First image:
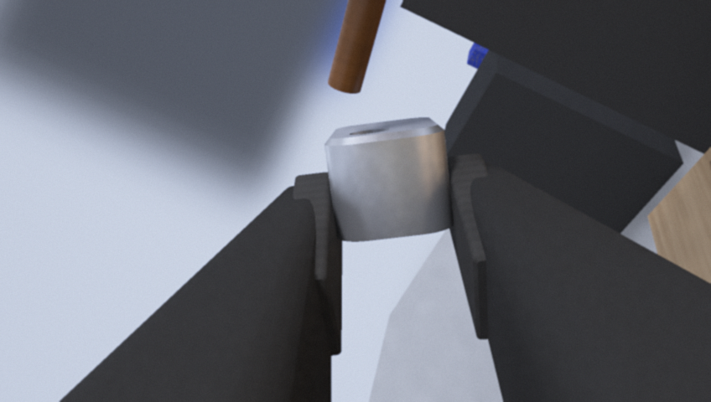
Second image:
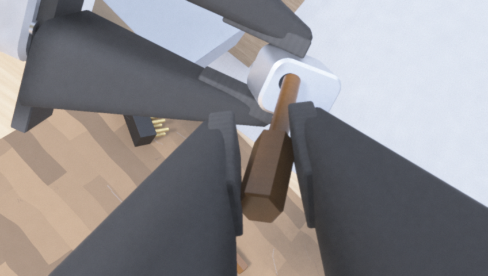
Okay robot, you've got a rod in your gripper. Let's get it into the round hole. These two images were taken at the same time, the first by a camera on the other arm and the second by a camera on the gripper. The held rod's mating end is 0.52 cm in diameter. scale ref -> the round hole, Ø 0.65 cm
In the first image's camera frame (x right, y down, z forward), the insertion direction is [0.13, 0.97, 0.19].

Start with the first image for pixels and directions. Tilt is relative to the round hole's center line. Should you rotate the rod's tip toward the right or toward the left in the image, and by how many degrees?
Toward the right, 22°

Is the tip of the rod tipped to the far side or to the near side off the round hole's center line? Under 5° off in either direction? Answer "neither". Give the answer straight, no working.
far side

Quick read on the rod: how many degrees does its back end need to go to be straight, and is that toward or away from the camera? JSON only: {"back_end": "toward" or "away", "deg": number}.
{"back_end": "away", "deg": 21}

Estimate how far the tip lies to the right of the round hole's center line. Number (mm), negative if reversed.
-3

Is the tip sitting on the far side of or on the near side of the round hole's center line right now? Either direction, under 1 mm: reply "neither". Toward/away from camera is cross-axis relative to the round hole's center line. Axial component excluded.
near side

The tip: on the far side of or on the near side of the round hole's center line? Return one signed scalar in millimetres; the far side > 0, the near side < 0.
-3
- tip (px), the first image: (344, 86)
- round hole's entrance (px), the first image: (369, 131)
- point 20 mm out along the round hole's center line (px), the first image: (353, 1)
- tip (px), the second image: (292, 80)
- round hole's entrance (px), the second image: (288, 82)
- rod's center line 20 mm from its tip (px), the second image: (280, 124)
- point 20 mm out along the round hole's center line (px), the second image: (311, 110)
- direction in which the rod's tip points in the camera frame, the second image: [0.23, -0.66, 0.71]
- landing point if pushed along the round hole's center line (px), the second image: (284, 71)
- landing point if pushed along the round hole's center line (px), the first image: (350, 135)

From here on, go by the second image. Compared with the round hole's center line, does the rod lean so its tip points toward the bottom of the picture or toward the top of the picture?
up

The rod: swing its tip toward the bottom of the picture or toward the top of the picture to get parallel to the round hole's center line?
down

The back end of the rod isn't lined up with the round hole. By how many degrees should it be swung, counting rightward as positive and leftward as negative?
+26°

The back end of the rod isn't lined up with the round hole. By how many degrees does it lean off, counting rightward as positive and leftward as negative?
-26°
